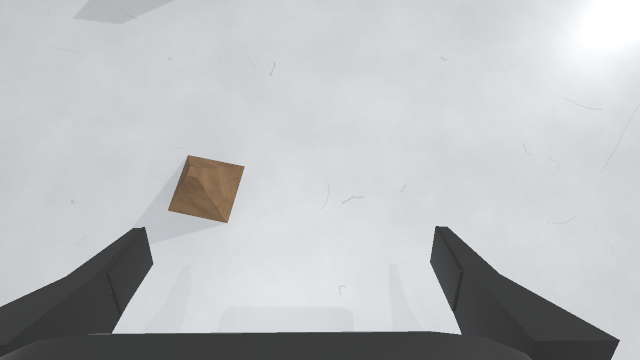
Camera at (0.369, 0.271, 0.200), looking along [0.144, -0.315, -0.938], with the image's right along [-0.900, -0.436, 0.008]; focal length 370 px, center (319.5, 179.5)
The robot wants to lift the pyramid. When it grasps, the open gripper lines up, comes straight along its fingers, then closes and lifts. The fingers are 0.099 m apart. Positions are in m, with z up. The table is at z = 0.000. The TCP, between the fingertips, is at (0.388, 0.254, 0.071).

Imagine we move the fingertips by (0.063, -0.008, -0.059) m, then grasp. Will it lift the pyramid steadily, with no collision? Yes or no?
No

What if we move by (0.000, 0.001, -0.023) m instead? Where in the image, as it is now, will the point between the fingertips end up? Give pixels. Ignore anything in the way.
(294, 257)

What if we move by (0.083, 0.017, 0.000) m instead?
(70, 188)
